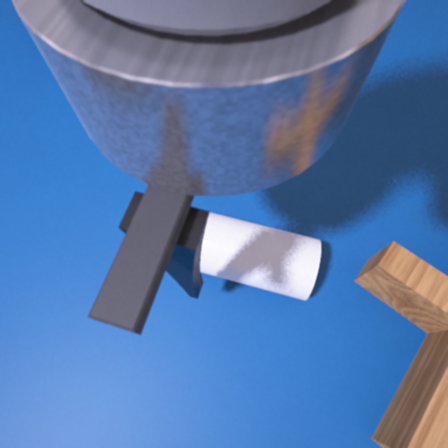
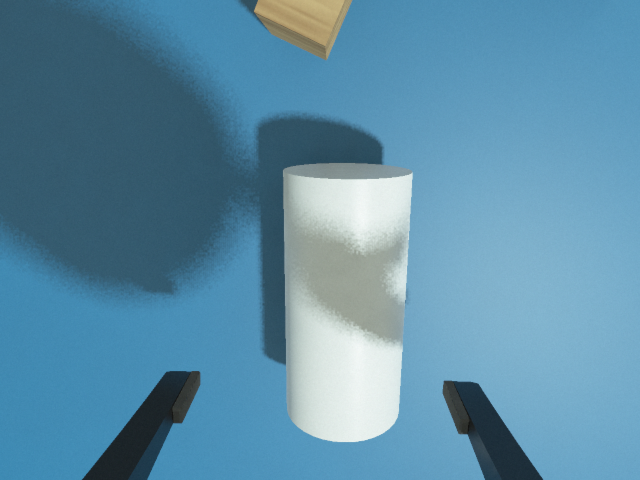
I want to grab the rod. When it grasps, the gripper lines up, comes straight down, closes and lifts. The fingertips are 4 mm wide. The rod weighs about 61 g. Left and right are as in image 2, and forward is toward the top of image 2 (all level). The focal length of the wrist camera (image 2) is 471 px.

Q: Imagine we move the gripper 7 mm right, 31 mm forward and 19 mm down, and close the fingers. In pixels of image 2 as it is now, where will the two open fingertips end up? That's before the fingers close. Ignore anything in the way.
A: (233, 246) and (458, 253)

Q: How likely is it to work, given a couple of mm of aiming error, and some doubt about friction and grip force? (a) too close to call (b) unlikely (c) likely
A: c
